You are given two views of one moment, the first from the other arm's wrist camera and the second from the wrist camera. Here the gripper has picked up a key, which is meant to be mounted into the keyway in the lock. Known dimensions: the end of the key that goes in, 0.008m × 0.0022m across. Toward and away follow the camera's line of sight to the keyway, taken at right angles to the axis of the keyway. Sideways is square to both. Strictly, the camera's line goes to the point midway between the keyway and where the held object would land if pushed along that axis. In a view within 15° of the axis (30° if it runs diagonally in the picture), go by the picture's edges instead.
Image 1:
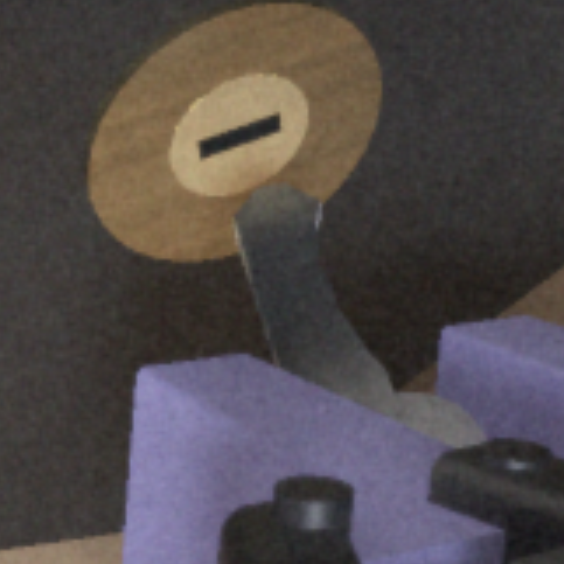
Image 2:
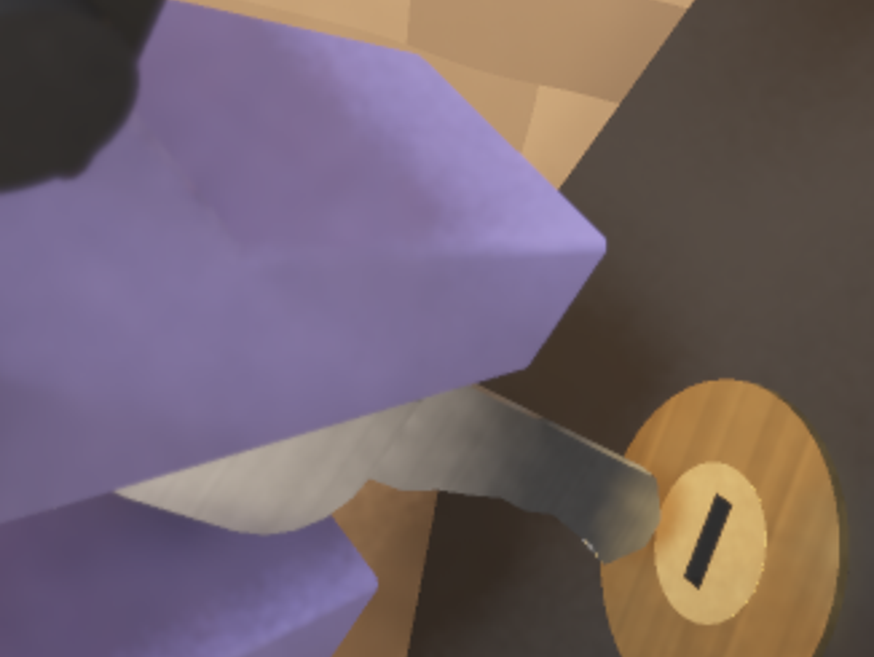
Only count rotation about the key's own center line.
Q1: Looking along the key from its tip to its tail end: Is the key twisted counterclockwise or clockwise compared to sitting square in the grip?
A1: clockwise

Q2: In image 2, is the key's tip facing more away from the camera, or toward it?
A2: away

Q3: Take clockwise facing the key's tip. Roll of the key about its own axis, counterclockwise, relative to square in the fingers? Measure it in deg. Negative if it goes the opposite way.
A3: -23

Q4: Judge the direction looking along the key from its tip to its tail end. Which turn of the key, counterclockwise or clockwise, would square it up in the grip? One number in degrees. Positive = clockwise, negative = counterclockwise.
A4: -23

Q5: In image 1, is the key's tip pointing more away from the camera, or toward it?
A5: away
